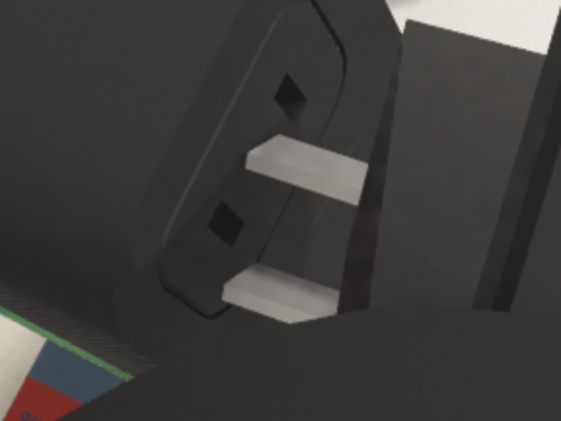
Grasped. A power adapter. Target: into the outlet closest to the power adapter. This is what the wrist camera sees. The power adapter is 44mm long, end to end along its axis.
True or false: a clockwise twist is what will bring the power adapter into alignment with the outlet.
True

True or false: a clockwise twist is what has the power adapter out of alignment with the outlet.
False

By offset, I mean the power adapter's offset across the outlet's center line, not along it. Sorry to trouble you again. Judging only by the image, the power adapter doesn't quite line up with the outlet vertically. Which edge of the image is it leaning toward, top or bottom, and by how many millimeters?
Bottom, 4.9 mm

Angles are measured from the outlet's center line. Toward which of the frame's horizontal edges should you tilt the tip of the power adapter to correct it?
Toward the top edge

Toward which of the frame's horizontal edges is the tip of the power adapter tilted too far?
Toward the bottom edge
